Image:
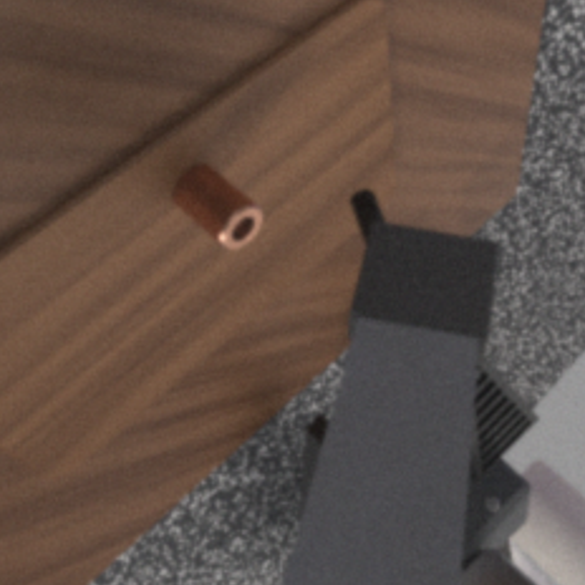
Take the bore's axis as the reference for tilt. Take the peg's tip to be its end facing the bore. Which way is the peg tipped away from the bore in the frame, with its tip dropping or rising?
rising
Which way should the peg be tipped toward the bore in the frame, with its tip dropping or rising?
dropping
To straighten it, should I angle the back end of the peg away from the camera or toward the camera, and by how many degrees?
Away from the camera, 18.3 degrees
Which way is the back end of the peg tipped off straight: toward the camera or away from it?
The back end is tipped toward the camera.
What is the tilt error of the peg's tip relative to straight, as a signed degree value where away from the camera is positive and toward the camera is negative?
+18.3°
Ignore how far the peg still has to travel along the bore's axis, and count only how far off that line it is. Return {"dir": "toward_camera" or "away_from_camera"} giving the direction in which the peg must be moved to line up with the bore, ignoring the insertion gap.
{"dir": "toward_camera"}
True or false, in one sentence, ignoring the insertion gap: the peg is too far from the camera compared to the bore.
True, it is too far from the camera.
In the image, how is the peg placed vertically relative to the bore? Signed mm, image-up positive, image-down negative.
+15.6 mm
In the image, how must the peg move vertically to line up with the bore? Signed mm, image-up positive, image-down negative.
-15.6 mm
